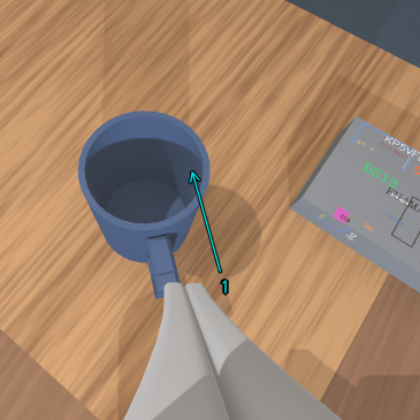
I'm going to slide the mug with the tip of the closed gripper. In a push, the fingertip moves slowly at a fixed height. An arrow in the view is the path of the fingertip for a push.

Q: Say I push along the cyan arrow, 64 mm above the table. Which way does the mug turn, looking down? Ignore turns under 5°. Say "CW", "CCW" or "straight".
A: CCW
